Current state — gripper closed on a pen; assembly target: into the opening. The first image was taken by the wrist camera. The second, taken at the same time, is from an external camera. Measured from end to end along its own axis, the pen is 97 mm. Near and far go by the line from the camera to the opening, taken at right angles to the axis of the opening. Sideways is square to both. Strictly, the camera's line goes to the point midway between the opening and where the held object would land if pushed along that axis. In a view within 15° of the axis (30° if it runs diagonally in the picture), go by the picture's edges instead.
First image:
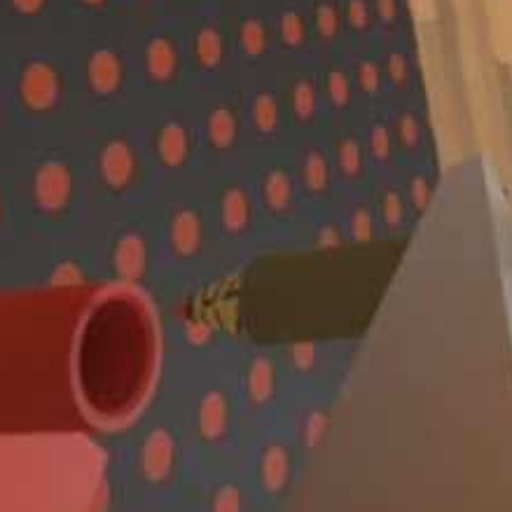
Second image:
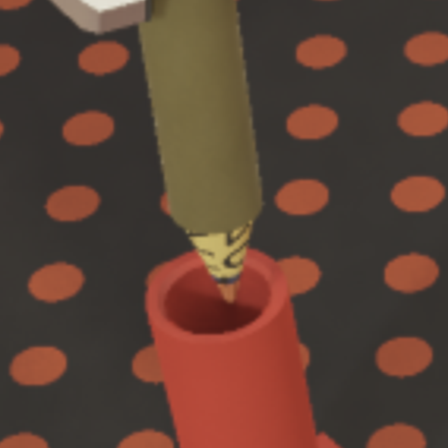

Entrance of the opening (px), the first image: (118, 354)
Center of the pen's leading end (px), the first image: (171, 311)
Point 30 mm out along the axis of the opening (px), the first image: (329, 341)
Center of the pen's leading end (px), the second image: (230, 298)
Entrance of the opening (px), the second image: (216, 293)
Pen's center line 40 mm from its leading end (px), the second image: (186, 11)
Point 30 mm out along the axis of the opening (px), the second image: (173, 90)
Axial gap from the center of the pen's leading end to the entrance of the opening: 0.43 cm
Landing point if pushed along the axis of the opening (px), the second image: (236, 326)
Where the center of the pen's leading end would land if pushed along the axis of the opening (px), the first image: (144, 313)
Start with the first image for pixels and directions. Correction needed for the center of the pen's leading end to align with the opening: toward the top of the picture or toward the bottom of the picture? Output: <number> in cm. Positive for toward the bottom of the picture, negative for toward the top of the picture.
0.43
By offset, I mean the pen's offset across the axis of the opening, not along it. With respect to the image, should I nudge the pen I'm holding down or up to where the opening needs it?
down
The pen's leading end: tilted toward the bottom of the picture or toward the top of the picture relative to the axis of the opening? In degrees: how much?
Down, 2°
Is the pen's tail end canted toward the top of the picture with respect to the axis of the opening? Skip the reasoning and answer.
Yes
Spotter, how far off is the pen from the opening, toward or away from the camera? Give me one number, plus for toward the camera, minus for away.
-4.5 mm
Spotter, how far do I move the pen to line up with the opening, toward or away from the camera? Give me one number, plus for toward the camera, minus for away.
+4.5 mm
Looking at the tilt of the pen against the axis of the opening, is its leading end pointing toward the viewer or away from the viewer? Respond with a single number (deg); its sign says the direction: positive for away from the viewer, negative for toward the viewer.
1
